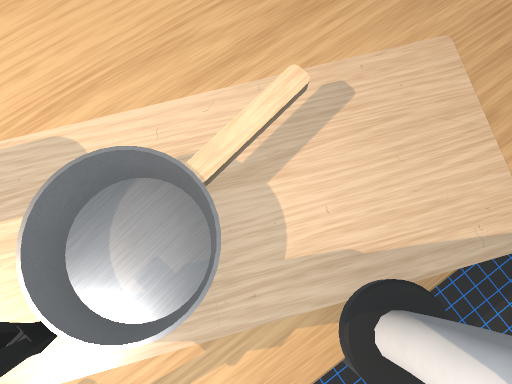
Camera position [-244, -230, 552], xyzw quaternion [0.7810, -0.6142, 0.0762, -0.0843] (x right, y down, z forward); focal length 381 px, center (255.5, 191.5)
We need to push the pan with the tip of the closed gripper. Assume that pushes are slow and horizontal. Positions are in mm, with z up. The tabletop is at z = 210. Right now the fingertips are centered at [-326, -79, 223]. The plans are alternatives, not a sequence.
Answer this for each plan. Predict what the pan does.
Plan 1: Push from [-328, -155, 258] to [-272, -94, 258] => It slides, and turns clockwise by about 35° (seen from above).
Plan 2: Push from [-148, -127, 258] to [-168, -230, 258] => It slides, and turns clockwise by about 30° (seen from above).
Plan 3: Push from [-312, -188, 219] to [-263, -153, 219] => It slides along with almost no turn.
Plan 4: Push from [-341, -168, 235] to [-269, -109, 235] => It slides, and turns clockwise by about 30° (seen from above).
